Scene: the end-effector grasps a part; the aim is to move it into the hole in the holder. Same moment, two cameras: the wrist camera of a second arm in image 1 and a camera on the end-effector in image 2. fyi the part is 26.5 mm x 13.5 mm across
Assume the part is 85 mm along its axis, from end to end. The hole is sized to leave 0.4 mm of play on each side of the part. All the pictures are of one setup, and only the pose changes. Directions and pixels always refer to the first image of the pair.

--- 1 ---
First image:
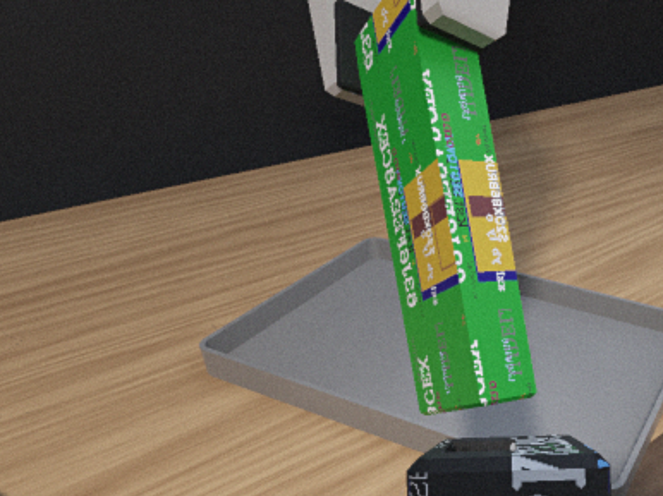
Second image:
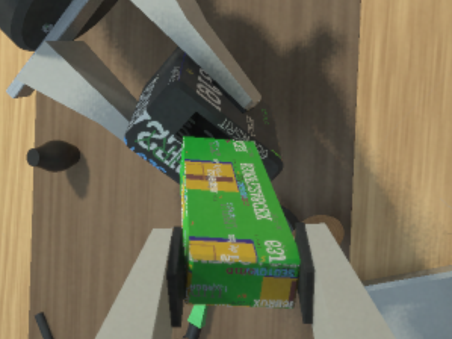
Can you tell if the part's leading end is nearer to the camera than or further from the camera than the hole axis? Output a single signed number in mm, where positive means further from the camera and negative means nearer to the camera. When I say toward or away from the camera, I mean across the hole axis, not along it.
2
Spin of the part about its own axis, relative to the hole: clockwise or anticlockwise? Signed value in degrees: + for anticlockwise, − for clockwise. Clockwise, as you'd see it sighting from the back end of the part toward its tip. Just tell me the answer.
34
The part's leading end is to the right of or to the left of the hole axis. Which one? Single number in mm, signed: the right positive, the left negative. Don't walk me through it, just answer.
-1

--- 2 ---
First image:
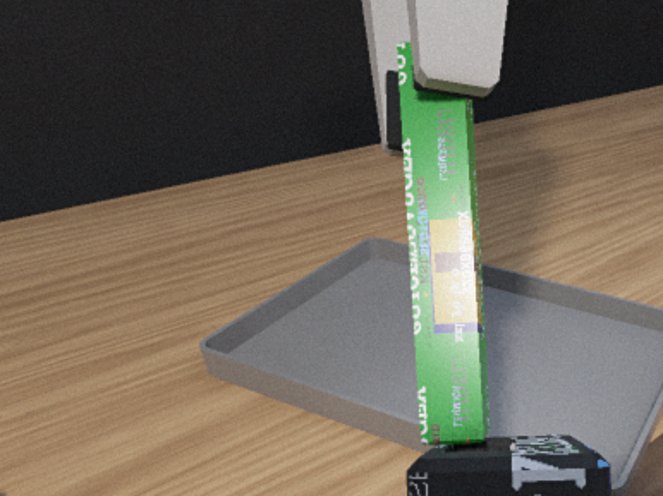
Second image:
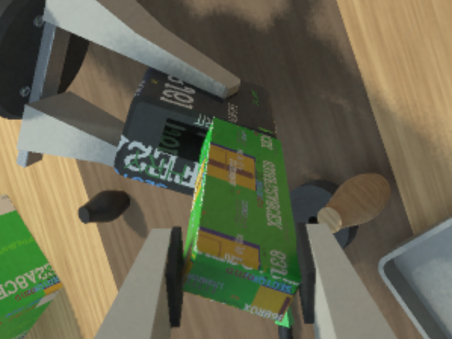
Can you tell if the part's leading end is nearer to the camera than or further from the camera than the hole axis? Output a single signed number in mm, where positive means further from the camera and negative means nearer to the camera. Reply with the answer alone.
16
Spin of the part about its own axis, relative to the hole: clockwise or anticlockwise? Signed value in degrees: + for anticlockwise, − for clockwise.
-2
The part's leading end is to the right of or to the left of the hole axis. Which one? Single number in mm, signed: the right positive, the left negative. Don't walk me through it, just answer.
-5

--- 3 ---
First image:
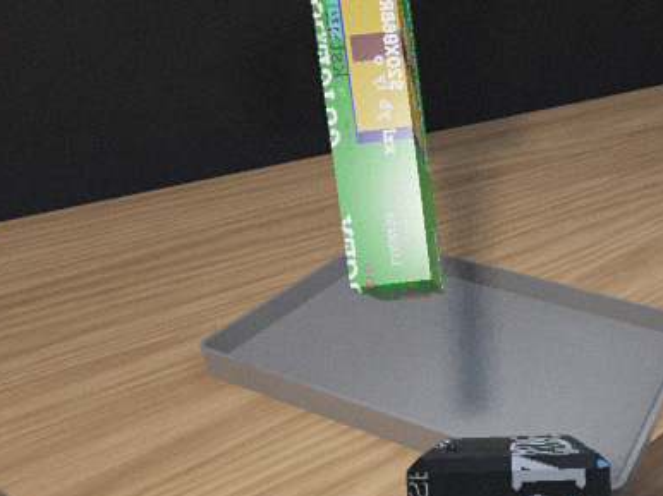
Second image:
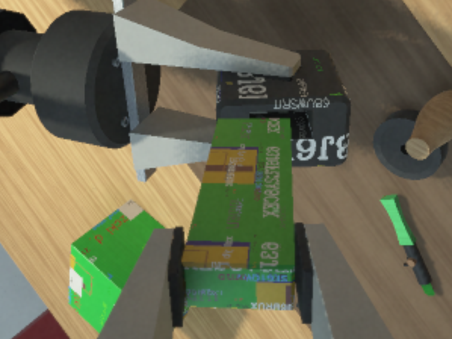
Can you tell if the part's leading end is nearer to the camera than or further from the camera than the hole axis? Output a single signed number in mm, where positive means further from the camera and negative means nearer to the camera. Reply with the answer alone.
-12
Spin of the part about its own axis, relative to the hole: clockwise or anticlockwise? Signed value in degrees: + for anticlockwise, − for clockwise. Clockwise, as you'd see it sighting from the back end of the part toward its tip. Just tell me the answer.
0
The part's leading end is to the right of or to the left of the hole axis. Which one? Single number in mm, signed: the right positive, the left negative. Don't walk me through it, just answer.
-15

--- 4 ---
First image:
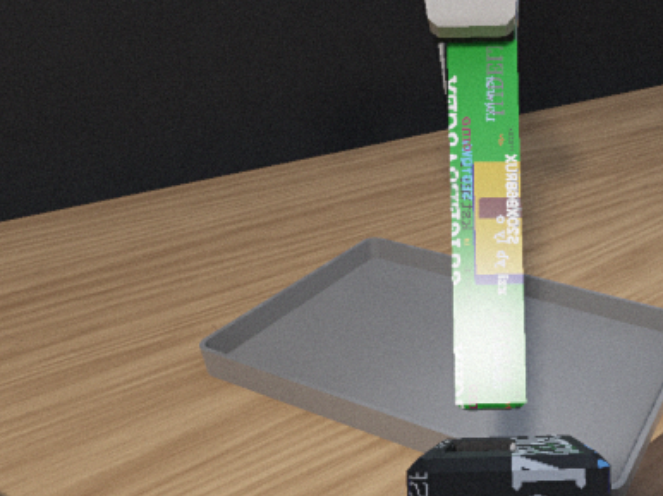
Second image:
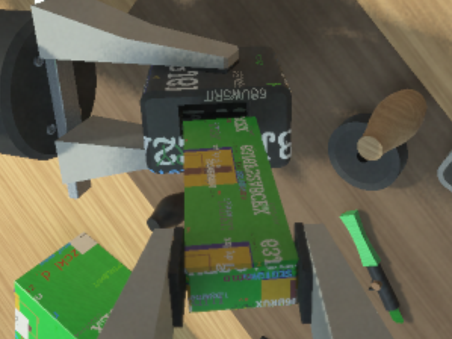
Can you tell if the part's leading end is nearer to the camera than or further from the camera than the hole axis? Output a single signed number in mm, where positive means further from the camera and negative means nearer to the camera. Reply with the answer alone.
2
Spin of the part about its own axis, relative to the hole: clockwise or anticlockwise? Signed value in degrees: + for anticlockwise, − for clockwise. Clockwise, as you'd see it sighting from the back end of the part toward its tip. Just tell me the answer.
0
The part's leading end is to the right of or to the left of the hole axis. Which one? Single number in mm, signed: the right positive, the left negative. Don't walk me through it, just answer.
2

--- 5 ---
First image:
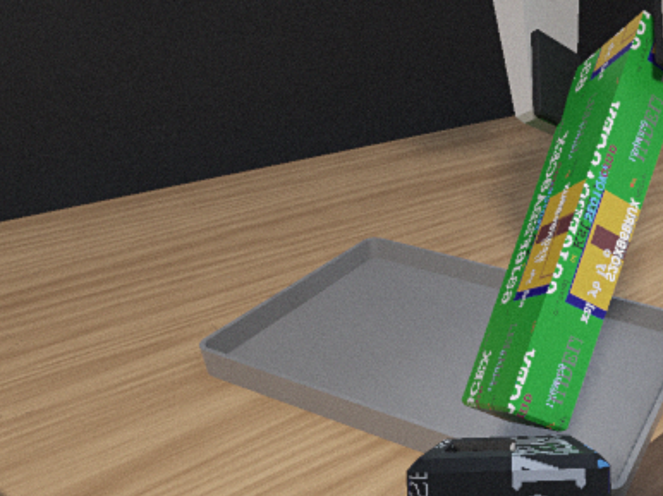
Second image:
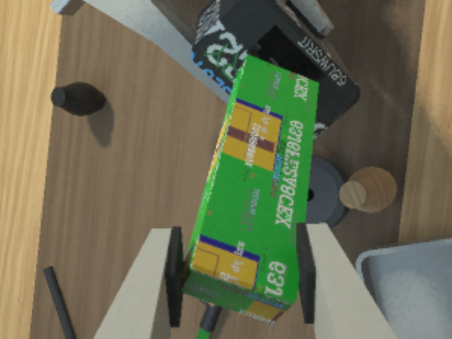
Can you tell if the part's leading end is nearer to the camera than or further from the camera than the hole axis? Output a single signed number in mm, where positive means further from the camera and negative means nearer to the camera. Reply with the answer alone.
0
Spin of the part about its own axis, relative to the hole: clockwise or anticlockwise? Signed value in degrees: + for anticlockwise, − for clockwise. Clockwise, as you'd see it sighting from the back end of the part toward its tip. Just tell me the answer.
24
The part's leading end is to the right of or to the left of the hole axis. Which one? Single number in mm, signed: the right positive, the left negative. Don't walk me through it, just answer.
6
